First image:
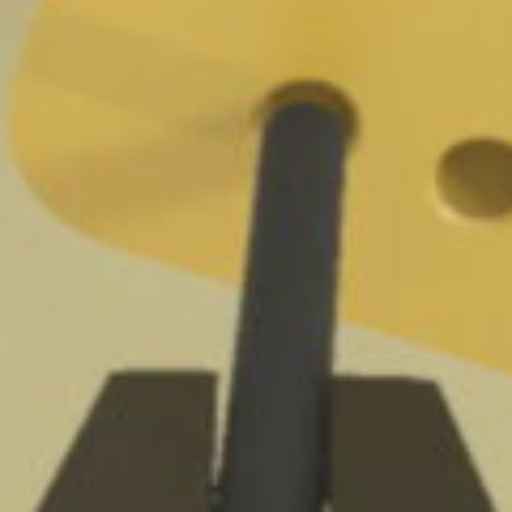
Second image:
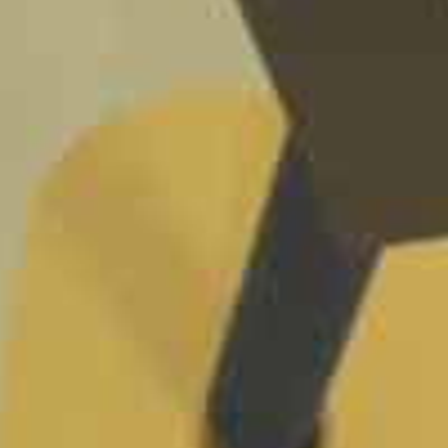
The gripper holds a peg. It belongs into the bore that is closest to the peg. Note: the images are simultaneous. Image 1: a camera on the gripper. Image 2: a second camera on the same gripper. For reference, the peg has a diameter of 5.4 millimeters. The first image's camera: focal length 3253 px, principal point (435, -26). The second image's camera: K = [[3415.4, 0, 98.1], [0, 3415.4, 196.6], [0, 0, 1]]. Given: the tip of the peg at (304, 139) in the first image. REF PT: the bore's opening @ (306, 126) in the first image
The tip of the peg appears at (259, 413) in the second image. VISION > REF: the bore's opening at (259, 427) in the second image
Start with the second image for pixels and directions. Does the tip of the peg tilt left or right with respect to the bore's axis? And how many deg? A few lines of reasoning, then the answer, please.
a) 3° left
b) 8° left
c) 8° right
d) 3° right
Tip at (259, 413)
20 mm back along its center line: (321, 235)
If it were straight, that would be at (253, 227)
The difference has a component of 67.4 px right
At about 23.73 px/mm, that's 67.4 / 23.73 = 2.8 mm
Its rear end leans asin(2.8 / 20) = 8° that way, so its tip points left
=> b
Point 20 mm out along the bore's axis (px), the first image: (278, 302)
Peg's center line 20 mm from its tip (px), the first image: (291, 276)
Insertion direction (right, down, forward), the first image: [0.04, -0.46, 0.89]
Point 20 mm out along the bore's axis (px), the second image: (252, 245)
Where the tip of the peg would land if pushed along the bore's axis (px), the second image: (260, 427)
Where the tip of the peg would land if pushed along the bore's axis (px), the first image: (306, 125)
